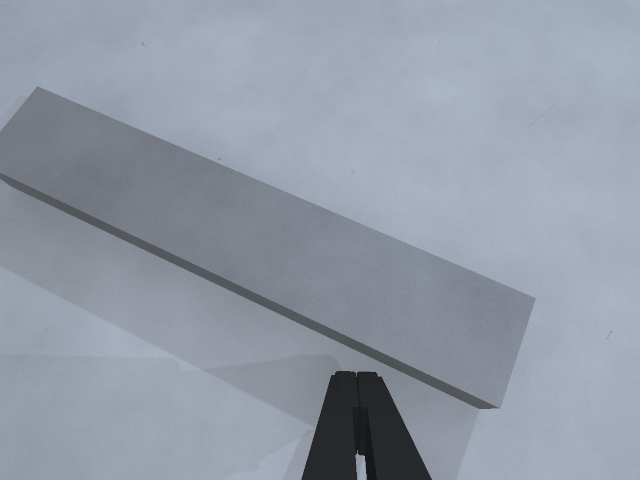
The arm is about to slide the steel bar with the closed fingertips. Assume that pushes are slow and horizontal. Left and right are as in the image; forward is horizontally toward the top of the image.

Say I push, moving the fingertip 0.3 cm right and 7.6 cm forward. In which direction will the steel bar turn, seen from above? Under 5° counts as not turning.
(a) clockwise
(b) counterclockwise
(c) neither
b

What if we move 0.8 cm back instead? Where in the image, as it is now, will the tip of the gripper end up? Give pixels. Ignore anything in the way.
(356, 416)

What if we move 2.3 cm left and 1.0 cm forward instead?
(296, 367)
